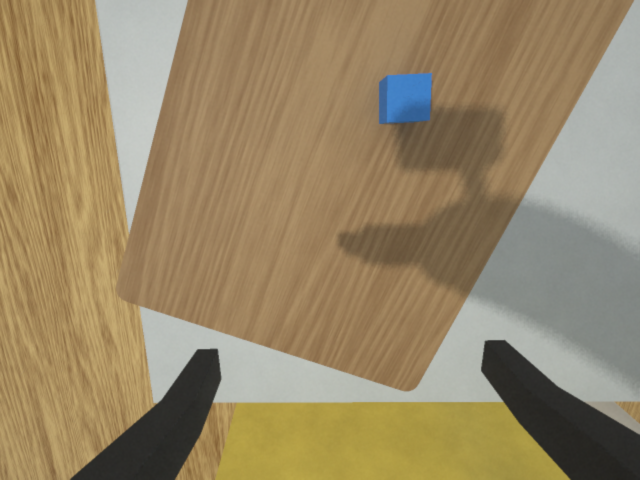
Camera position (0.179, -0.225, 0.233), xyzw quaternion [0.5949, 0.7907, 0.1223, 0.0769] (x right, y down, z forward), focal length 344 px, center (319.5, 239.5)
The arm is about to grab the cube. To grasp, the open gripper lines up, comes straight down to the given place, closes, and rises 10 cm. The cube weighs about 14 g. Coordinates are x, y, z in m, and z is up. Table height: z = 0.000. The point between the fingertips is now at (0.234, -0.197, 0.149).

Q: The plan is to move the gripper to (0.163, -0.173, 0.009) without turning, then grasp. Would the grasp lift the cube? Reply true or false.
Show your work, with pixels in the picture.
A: Open fingertips: (339, 138) and (457, 135)
Their height above the table: 0.009 m
Way in: clear.
Between the pads: nothing. They close 0.003 m to the side of it.
Answer: false

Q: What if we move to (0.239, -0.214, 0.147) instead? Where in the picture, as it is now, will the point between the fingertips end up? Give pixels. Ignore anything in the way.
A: (290, 357)

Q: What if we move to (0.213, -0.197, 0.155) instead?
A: (379, 305)
